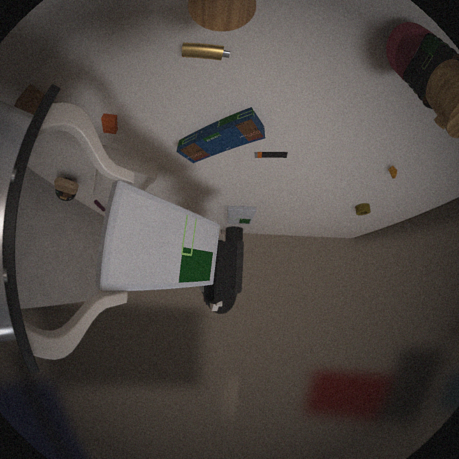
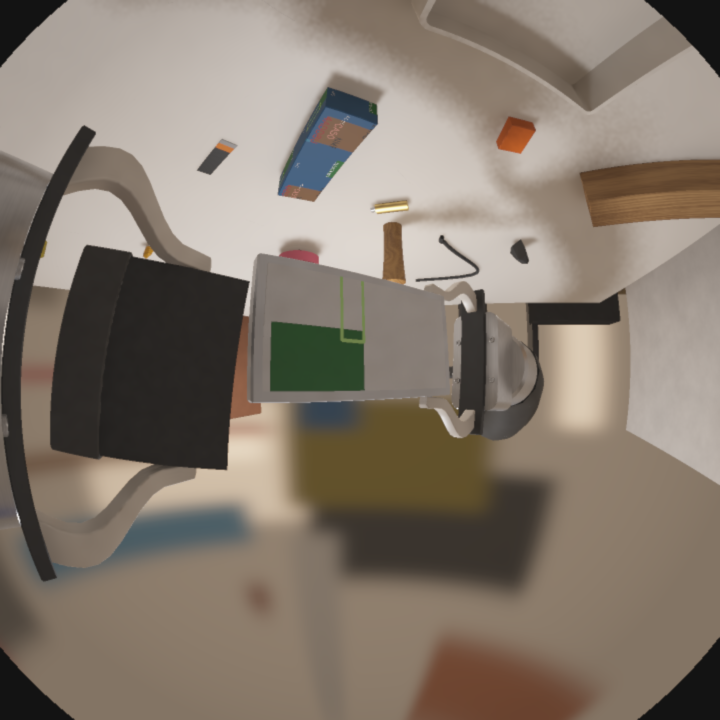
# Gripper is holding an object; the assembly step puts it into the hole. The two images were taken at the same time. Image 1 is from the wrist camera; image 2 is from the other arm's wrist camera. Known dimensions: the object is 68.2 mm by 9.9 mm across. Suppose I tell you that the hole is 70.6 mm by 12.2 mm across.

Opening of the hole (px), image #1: (210, 272)
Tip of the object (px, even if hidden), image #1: (213, 253)
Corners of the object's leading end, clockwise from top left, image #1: (213, 224), (219, 224), (212, 283), (206, 282)
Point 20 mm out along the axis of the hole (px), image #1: (200, 274)
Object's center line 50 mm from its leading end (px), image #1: (183, 249)
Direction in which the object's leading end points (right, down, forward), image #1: [0.46, 0.20, 0.87]
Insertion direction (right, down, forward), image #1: [0.47, 0.09, 0.88]
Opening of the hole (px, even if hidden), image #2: (231, 374)
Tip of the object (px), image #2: (250, 325)
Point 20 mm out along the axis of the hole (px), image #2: (277, 380)
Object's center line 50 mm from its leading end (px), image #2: (346, 334)
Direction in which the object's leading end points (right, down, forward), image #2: [-0.84, -0.05, -0.54]
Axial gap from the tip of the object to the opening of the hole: 6.0 mm
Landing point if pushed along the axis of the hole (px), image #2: (237, 322)
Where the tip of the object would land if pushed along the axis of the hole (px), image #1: (216, 253)
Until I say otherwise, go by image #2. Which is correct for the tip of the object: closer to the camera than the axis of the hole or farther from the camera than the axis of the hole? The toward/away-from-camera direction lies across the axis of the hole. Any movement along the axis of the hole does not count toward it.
Farther
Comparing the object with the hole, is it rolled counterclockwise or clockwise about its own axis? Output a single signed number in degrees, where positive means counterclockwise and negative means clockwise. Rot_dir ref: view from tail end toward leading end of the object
-1
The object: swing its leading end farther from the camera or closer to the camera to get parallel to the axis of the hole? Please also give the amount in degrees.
Farther, 1°
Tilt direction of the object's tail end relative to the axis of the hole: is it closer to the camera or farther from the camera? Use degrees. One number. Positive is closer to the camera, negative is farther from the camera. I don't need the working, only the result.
-1
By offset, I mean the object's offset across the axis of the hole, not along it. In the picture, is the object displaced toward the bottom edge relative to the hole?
No
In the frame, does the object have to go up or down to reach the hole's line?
It has to go down in the frame.
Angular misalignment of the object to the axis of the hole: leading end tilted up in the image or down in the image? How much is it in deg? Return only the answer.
Down, 6°
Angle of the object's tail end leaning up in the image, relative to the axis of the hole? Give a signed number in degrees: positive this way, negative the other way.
6
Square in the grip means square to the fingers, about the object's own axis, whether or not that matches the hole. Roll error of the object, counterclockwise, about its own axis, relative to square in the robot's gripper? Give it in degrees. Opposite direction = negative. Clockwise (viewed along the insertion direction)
-1
